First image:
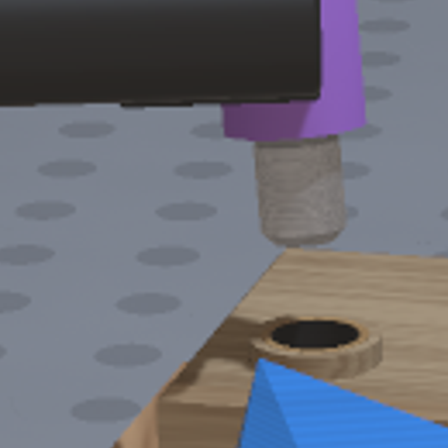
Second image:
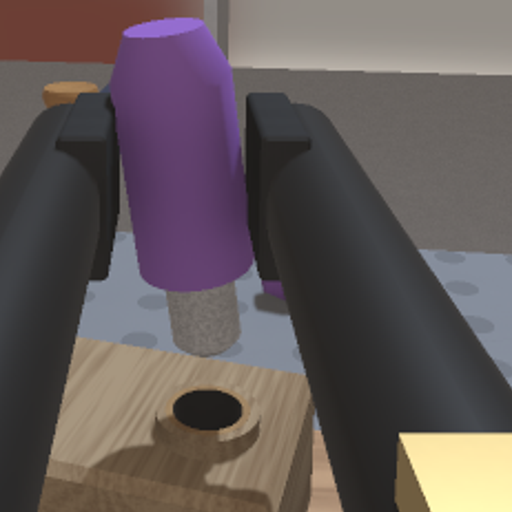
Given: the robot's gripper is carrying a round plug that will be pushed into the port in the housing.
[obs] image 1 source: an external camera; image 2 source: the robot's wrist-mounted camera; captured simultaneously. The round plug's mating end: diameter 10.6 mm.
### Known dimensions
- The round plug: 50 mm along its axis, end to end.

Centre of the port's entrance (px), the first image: [315, 334]
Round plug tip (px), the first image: [304, 241]
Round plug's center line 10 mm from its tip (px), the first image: [297, 160]
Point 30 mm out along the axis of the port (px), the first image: [310, 99]
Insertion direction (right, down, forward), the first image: [0.03, 0.93, 0.37]
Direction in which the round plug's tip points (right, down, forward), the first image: [0.09, 0.97, 0.25]
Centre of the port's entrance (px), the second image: [207, 409]
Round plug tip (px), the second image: [208, 343]
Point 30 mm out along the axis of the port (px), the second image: [209, 231]
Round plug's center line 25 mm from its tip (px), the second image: [187, 194]
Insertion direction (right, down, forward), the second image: [0.00, 0.98, 0.20]
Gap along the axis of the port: 12.1 mm
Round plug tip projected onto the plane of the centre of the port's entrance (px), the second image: [207, 413]
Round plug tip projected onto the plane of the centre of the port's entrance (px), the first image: [306, 334]

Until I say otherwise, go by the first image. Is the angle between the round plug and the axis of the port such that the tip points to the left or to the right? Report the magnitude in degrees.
4° right

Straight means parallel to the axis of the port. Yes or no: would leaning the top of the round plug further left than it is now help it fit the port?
no

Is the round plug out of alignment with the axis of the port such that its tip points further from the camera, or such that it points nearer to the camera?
Nearer

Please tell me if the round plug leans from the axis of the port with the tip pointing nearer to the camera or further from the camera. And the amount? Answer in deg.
8° nearer
